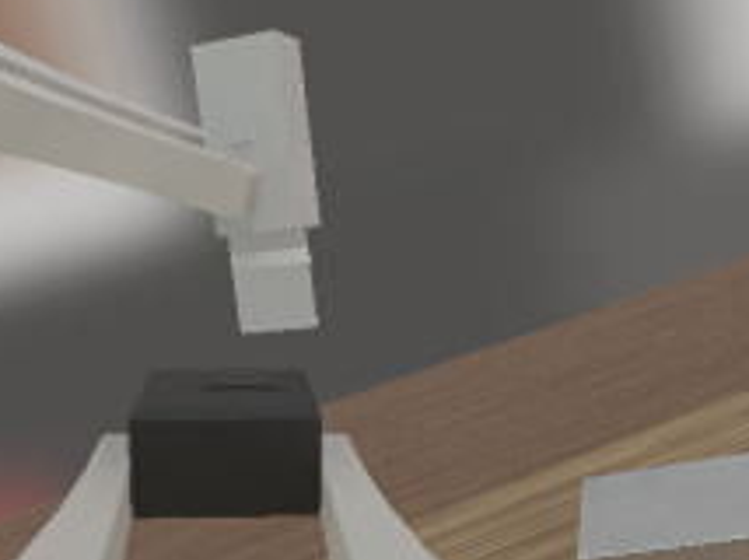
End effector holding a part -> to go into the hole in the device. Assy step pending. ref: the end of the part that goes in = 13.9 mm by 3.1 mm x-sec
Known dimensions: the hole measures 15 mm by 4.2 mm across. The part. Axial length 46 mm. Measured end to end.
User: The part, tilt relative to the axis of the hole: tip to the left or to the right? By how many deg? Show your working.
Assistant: Tip at [281, 329]
30 mm back along its center line: [258, 145]
If it were straight, that would be at [282, 143]
The difference has a component of 24.4 px to the left
At about 6.19 px/mm, that's 24.4 / 6.19 = 3.9 mm
Its back end leans asin(3.9 / 30) = 7° that way, so its tip points to the right
Final answer: right, 7°

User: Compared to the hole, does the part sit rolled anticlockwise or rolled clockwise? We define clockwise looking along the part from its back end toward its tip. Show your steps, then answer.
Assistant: Across its tip, its midline runs from [247, 332] to [317, 326]
Matched to the hole, that would run from [243, 334] to [319, 324]
So it's rolled about 25° clockwise
Final answer: clockwise

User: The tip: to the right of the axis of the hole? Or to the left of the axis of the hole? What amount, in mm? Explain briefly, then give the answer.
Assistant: Tip at [281, 329], hole at [242, 387]
Gap along the axis ≈ 10.1 mm
Pushed straight in, it lands at [281, 387]
Its miss has a component of 38.6 px to the right
Scale that way ≈ 5.86 px/mm
Offset = 38.6 / 5.86 = 6.6 mm
Final answer: right, 6.6 mm
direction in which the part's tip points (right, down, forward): [0.11, 0.97, 0.20]
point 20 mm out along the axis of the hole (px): [242, 269]
